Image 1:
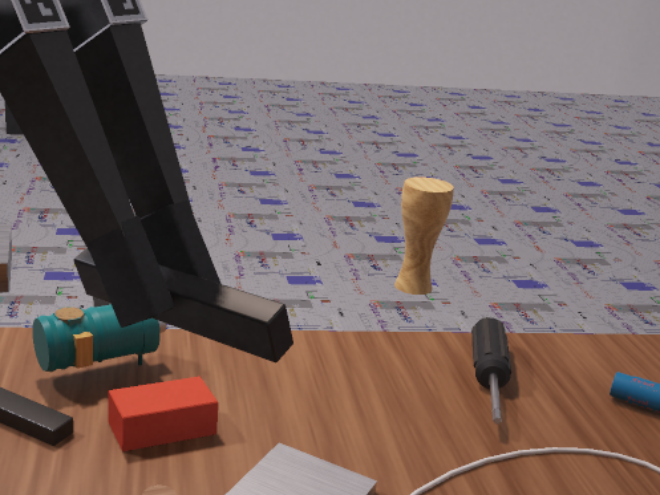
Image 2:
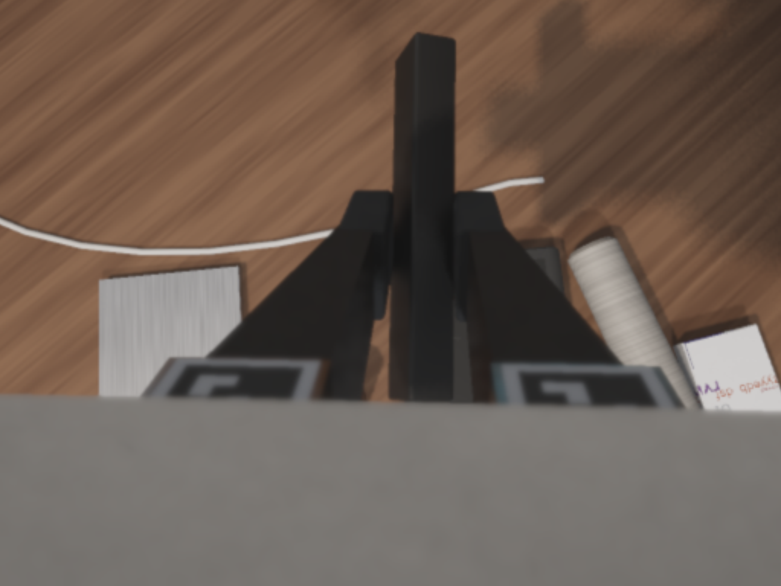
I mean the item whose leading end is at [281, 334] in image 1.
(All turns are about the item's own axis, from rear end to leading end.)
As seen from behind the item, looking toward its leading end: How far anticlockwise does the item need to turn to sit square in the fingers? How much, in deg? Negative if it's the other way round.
20
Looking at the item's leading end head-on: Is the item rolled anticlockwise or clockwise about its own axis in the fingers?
Anticlockwise
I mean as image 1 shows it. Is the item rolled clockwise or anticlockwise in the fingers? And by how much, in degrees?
20 degrees anticlockwise
